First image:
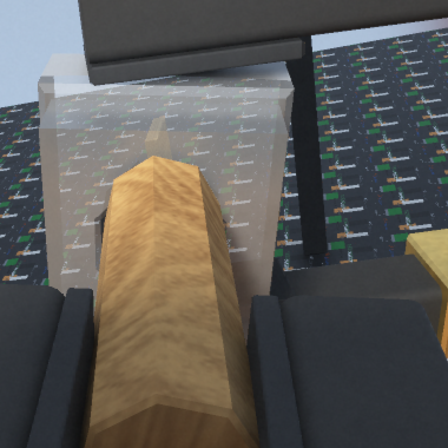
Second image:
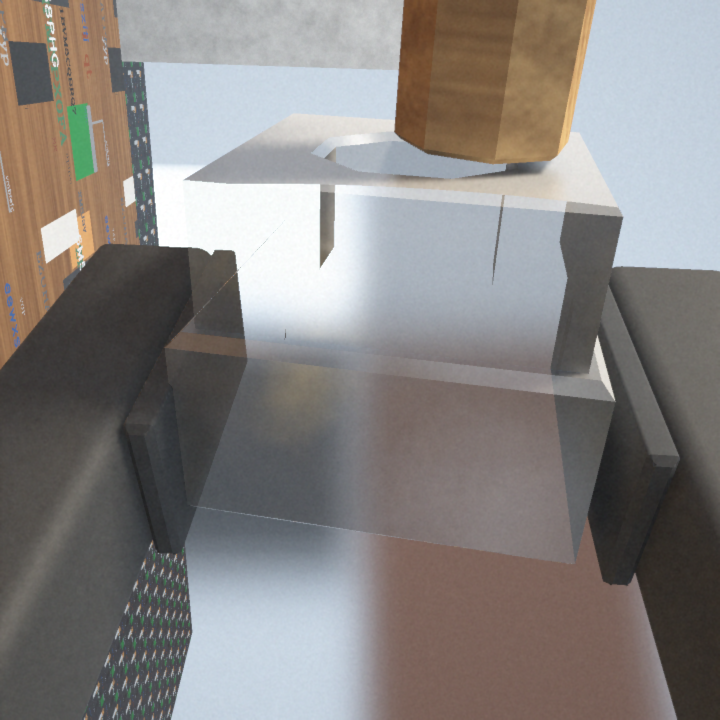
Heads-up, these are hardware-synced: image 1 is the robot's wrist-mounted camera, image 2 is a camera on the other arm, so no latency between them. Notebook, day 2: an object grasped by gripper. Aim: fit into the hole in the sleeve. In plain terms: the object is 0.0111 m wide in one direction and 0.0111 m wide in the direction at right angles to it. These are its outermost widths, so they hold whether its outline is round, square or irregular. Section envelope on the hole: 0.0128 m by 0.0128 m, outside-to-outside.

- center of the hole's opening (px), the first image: (159, 246)
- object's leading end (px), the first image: (161, 211)
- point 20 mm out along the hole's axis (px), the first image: (154, 345)
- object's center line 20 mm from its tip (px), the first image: (164, 302)
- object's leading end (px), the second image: (480, 142)
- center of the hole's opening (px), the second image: (416, 151)
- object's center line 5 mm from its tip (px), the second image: (491, 64)
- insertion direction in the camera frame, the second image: [-0.03, 0.88, 0.48]
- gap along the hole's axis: 1.0 mm
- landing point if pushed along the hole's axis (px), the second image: (478, 156)
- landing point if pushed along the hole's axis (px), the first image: (162, 207)
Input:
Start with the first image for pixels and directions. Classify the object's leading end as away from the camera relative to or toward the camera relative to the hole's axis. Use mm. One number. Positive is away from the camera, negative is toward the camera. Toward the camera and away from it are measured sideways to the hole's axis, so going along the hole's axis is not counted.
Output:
-4.4
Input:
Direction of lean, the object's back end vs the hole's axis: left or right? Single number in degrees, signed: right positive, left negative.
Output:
2
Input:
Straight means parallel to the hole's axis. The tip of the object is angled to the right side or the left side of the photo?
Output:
It is angled to the left side.
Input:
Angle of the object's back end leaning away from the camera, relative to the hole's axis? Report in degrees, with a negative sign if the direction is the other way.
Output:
-1
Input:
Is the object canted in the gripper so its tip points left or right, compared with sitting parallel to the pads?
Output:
left
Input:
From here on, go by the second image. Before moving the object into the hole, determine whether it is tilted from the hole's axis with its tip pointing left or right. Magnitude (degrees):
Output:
1° left
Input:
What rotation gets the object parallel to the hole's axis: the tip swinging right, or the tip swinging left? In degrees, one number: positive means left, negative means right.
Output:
-1
